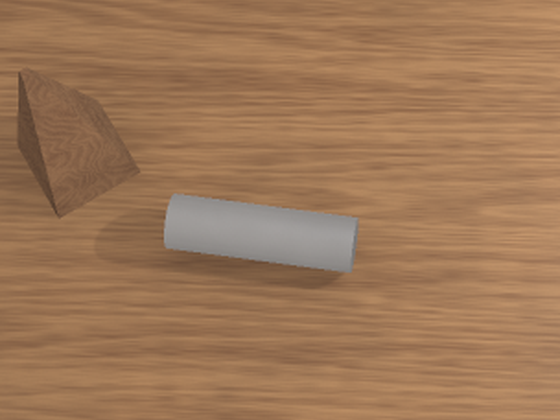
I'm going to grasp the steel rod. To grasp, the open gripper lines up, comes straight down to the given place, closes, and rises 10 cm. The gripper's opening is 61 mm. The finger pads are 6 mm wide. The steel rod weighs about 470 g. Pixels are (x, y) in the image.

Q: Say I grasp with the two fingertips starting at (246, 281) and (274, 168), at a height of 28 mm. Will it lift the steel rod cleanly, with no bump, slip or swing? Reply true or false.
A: false
